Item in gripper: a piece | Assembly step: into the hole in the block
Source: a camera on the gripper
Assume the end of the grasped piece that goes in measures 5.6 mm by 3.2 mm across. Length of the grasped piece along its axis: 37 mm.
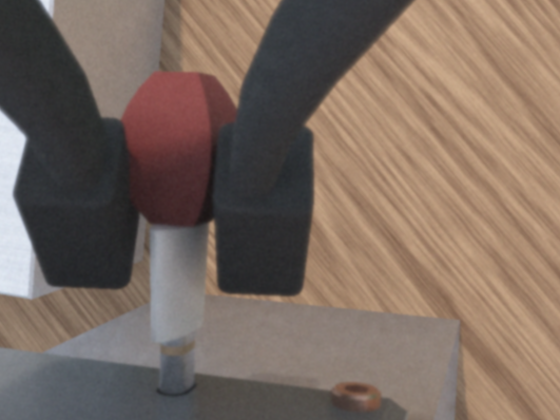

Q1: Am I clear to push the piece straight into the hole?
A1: Yes. It's lined up and straight, so guide it straight in.

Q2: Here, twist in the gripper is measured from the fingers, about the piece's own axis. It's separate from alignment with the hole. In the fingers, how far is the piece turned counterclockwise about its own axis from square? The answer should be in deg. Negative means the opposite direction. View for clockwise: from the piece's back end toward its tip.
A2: -16.2

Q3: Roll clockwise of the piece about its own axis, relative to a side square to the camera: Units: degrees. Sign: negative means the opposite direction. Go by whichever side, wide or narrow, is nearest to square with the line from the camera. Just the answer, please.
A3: +21.7

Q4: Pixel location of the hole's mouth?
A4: (176, 387)

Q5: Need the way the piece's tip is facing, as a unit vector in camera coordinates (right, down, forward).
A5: [-0.03, 1.00, 0.06]

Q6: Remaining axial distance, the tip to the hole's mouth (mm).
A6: 0.2 mm

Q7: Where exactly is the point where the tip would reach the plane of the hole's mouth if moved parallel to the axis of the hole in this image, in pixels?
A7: (176, 388)
